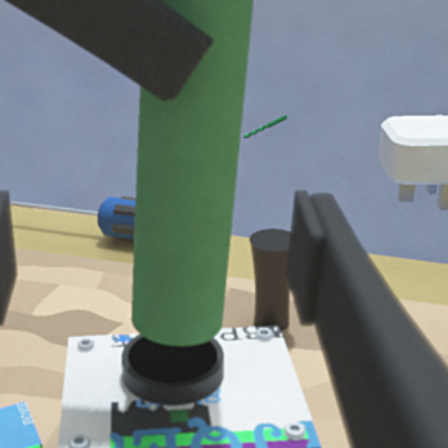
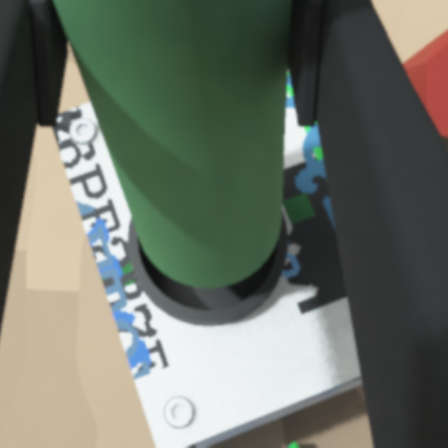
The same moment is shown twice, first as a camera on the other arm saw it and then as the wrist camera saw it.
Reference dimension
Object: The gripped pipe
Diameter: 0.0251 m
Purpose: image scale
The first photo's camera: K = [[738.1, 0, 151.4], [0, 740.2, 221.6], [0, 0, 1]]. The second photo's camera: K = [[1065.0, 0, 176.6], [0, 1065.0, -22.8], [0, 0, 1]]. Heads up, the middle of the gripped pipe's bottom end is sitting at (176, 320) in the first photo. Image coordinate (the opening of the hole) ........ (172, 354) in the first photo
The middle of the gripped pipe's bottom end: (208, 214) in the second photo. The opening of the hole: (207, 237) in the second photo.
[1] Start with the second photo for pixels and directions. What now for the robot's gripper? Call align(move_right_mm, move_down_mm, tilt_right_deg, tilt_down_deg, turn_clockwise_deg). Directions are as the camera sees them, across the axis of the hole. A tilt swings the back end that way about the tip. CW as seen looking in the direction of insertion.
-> align(-0.1, 1.5, 3, 4, 0)
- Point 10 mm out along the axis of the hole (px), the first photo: (171, 324)
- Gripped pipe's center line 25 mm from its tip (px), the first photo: (182, 237)
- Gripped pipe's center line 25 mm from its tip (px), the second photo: (200, 163)
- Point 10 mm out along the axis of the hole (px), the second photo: (207, 225)
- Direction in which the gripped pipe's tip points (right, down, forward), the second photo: [0.07, 0.50, 0.86]
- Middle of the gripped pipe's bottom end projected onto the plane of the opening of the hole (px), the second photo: (208, 229)
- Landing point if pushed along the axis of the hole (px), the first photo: (177, 355)
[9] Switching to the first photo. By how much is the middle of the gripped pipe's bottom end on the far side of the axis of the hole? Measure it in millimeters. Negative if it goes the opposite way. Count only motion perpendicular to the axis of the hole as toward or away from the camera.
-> -0.5
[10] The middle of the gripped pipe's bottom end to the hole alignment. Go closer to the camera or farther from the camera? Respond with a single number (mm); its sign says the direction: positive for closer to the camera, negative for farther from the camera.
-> -0.5
